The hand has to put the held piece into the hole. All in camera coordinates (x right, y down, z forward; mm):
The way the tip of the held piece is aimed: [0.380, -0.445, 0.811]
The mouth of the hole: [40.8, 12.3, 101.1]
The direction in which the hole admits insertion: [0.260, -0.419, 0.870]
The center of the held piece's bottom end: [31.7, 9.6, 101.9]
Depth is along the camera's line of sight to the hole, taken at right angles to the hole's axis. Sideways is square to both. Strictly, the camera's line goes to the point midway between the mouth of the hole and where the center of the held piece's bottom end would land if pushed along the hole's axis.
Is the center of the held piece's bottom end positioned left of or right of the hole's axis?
Left

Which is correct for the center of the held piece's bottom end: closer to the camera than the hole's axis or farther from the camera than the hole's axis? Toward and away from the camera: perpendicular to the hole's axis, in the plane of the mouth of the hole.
Closer

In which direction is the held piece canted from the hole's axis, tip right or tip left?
Right

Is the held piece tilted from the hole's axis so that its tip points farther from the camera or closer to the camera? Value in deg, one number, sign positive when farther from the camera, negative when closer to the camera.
-1
